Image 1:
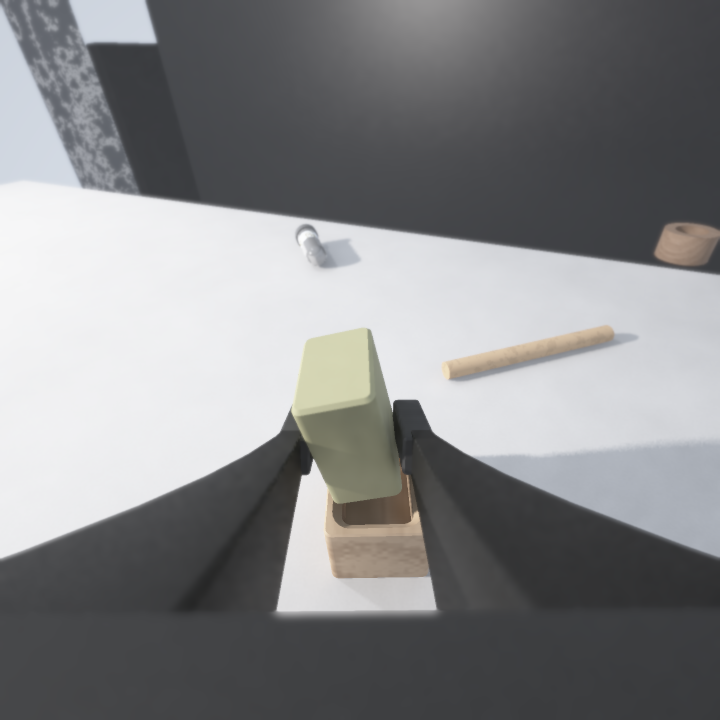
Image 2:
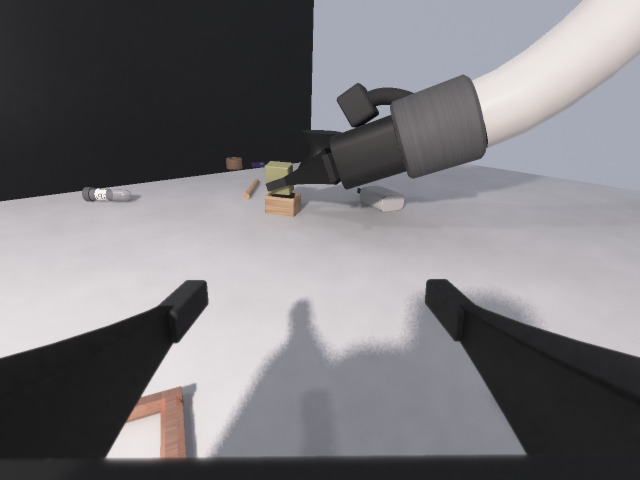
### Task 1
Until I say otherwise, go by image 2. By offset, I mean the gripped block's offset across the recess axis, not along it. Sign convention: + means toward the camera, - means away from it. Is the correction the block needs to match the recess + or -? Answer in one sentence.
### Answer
The correction is -.
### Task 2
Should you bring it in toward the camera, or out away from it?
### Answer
Out away from it
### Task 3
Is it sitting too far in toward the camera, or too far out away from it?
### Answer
Too far in toward the camera
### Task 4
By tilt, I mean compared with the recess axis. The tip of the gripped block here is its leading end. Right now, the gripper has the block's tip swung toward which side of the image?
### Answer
Right
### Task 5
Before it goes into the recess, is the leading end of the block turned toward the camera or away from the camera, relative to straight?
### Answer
away
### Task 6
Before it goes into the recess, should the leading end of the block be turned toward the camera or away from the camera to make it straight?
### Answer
toward
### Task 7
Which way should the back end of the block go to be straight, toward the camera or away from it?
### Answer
Away from the camera, by 9.8°.
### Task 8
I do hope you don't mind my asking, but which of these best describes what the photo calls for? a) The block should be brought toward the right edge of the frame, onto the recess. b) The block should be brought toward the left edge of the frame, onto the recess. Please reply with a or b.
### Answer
a
